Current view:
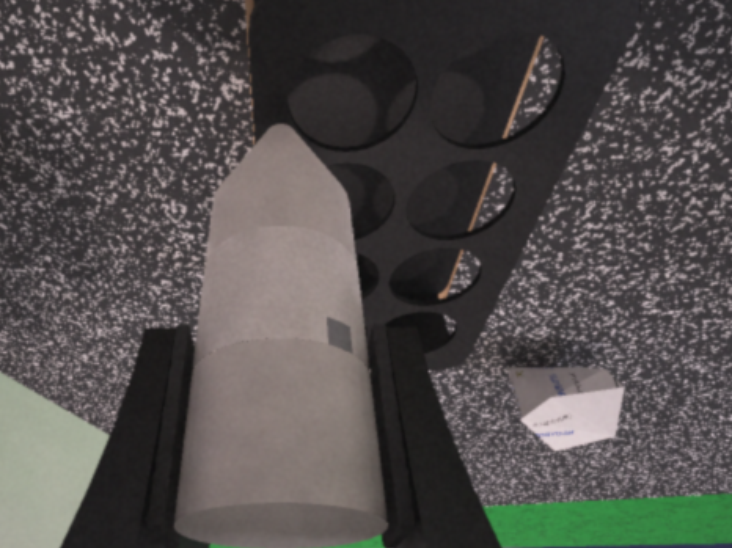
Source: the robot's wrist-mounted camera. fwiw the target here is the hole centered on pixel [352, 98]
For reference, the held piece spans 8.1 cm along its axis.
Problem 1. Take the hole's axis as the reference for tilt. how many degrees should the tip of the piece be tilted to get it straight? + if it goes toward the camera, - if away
-2.6°

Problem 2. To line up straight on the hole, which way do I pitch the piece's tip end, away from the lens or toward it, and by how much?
Away from the lens, 2.6°

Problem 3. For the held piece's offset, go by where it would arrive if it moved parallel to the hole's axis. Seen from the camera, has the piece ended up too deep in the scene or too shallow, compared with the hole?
Too deep

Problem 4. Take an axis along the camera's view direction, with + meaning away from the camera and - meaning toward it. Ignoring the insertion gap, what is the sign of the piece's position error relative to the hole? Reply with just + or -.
+

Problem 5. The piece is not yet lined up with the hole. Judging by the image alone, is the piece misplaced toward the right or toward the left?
Toward the left
